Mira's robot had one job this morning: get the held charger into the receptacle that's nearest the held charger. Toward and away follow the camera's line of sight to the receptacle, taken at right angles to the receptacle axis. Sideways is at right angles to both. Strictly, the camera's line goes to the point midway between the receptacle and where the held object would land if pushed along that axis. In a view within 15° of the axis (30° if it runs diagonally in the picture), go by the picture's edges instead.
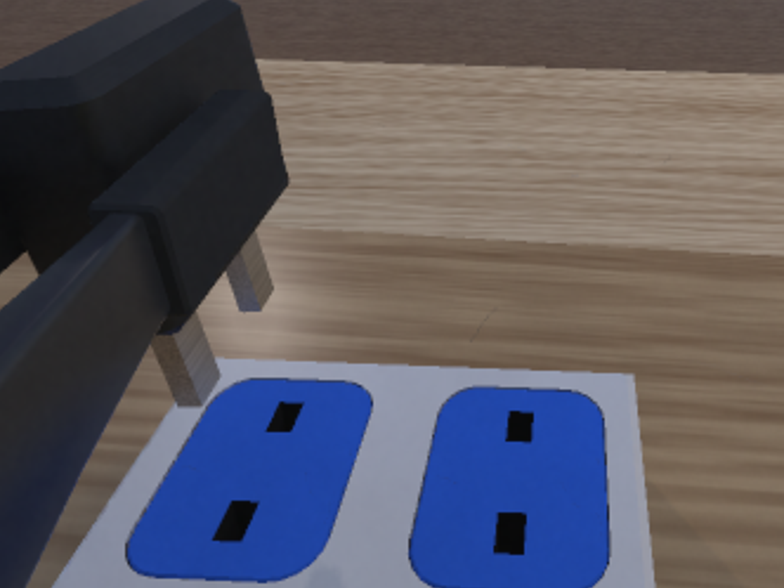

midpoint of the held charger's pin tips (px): [231, 344]
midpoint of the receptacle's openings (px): [262, 464]
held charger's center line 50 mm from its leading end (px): [134, 77]
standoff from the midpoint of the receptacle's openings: 25 mm
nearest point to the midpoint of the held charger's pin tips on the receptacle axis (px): [238, 360]
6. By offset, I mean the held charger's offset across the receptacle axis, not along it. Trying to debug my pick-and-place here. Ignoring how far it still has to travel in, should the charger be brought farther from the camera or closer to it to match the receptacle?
Closer
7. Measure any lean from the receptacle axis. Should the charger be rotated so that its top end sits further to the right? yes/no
yes
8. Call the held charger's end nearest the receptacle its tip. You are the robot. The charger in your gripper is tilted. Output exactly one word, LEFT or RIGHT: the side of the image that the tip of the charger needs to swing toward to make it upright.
LEFT
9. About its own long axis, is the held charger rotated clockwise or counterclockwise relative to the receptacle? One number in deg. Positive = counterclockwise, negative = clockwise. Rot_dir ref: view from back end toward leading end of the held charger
0
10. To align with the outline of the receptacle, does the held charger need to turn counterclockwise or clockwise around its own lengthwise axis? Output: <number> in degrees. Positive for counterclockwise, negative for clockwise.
0
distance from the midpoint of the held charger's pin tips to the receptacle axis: 5 mm
